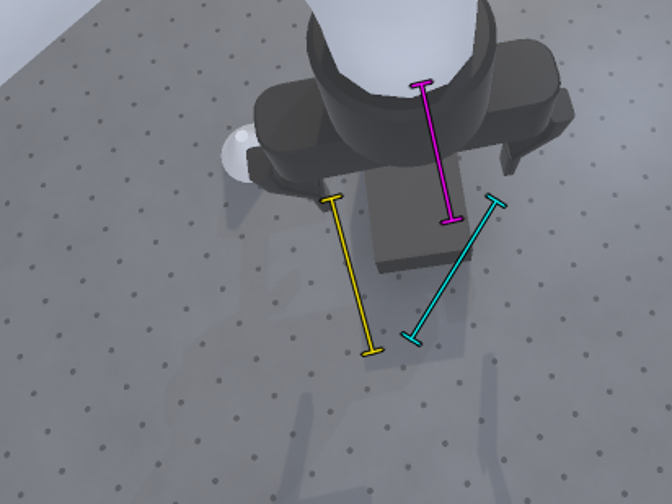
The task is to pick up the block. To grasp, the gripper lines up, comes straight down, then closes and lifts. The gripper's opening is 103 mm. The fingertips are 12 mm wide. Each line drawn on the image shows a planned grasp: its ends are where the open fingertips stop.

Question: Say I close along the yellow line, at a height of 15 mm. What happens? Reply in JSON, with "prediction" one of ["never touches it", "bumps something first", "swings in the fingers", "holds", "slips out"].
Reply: {"prediction": "never touches it"}
